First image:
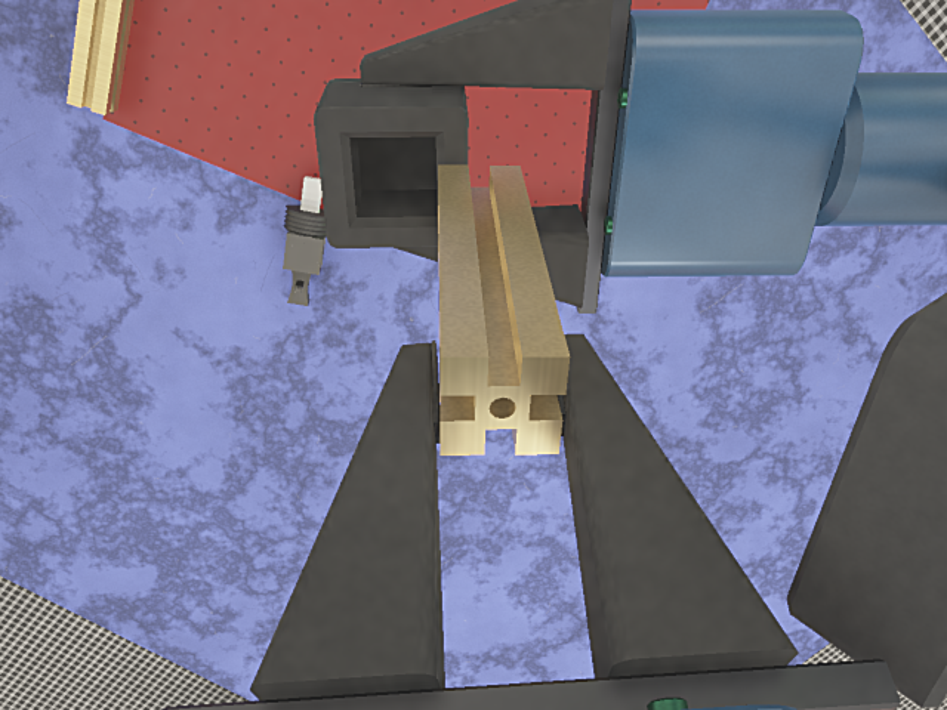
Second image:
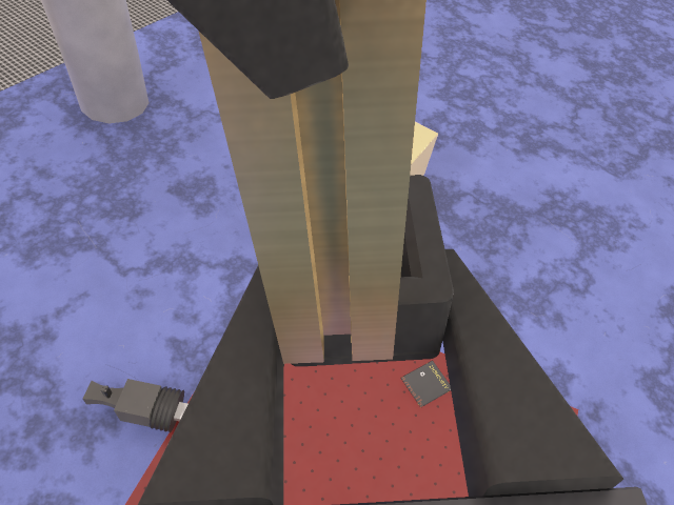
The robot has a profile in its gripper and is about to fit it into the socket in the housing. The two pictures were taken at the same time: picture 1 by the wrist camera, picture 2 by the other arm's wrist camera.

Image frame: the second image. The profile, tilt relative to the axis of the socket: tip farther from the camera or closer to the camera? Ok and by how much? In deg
0 degrees
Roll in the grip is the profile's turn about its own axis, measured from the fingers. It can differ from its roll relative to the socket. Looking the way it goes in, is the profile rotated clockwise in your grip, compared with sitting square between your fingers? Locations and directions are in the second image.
Yes
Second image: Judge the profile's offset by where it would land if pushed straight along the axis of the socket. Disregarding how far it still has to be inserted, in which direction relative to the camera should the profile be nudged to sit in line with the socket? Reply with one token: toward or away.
away
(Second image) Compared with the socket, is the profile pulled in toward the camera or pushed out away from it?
Pulled in
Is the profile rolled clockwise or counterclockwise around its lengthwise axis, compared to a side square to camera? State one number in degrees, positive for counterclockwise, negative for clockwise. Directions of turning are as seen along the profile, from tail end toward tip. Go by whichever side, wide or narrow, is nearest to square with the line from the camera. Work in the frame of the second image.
-2
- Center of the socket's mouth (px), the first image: (394, 181)
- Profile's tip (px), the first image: (477, 204)
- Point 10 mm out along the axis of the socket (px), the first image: (392, 197)
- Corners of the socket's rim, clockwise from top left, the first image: (348, 140), (435, 139), (437, 219), (355, 220)
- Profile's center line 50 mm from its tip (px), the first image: (490, 306)
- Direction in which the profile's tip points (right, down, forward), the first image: [-0.04, -0.56, 0.82]
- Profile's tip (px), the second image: (336, 314)
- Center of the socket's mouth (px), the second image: (358, 235)
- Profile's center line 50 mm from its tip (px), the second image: (320, 100)
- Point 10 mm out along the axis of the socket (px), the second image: (358, 204)
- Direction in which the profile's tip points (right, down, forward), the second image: [0.04, 0.61, 0.79]
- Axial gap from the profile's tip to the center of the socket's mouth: 1 mm
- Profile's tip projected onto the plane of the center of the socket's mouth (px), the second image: (336, 317)
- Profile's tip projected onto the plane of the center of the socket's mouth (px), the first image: (477, 202)
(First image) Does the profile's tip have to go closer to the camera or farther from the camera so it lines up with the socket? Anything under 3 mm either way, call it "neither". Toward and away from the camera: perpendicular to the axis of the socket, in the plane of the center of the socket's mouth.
Closer
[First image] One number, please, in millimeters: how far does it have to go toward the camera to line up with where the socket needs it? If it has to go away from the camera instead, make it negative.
+5 mm
